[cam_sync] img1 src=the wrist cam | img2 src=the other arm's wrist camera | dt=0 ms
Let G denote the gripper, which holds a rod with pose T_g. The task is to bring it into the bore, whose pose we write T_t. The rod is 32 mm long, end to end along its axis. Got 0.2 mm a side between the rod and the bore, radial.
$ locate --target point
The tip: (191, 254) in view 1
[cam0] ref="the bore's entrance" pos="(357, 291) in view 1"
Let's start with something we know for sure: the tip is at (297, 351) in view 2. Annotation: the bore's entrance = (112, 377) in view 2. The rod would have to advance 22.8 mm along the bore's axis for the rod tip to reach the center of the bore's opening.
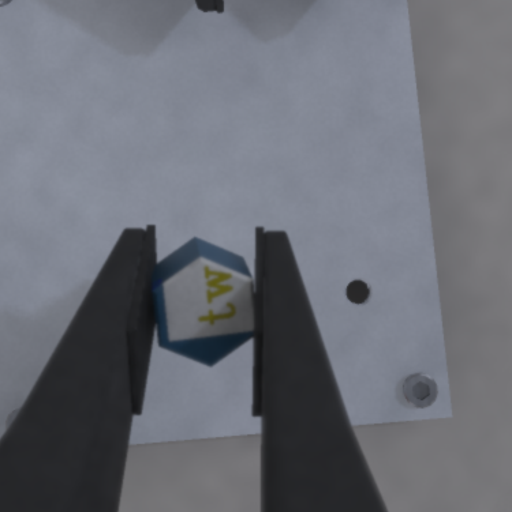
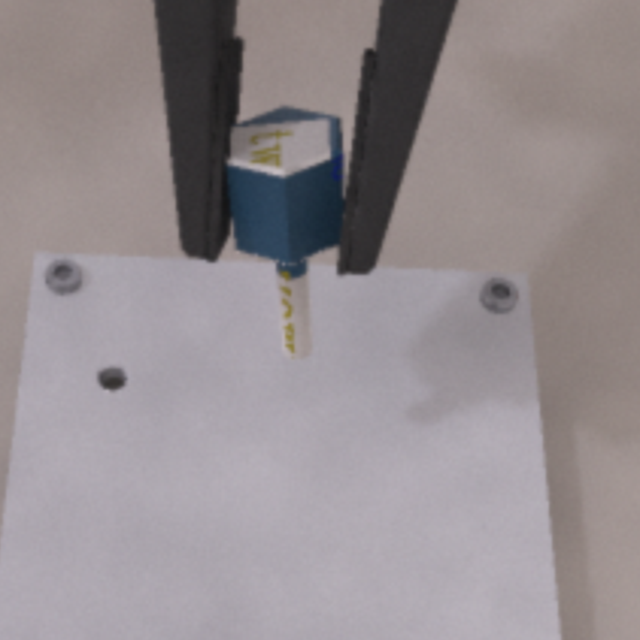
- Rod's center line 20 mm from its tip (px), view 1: (200, 288)
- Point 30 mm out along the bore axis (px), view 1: (370, 294)
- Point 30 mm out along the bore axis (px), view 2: (97, 257)
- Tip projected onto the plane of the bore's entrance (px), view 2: (283, 432)
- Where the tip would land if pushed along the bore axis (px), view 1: (205, 257)
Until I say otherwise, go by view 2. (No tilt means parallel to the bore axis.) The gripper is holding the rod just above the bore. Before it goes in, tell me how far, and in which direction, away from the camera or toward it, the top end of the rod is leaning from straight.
17 degrees, away from the camera
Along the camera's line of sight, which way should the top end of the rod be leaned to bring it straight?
Toward the camera
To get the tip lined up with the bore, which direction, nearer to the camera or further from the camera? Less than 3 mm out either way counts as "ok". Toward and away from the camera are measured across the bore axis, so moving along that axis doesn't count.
Further
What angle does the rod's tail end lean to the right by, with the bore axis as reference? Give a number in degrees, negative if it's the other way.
-8
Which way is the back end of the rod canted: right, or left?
It's canted left.
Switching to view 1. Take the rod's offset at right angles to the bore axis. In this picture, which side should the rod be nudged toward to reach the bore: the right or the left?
It should be nudged toward the right.
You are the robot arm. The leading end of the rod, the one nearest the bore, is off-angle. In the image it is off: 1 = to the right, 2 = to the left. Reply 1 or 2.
2
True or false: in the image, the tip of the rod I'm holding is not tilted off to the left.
False
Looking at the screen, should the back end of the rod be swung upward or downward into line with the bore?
upward
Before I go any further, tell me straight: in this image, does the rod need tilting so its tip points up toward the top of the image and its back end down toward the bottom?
No
